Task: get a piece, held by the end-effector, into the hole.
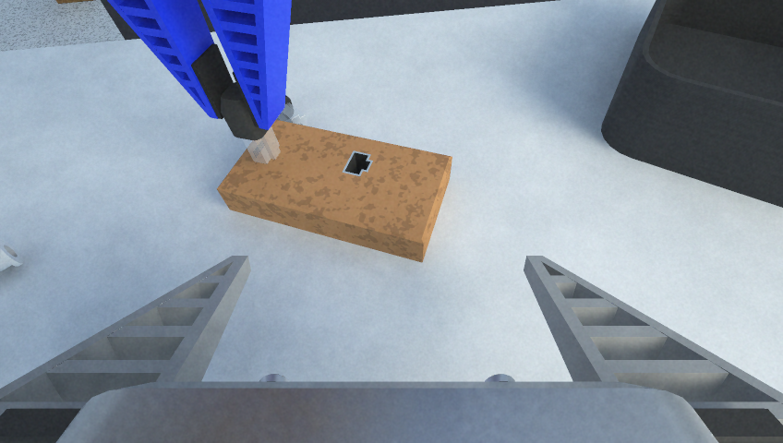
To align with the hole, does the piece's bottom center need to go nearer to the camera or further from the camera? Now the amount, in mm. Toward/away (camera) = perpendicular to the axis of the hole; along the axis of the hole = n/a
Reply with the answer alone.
11.8 mm nearer
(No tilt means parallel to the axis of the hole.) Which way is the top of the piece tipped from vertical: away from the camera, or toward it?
away
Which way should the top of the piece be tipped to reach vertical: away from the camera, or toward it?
toward
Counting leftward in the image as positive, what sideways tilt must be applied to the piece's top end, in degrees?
-3°
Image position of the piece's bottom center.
(267, 153)
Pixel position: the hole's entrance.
(356, 163)
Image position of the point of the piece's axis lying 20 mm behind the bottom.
(249, 117)
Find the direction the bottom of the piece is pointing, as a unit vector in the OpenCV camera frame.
[0.10, 0.58, 0.81]
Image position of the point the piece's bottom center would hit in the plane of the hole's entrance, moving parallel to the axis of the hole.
(272, 165)
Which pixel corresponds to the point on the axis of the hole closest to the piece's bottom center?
(354, 151)
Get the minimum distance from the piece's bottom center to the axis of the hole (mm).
38.4
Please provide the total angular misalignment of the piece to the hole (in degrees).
3
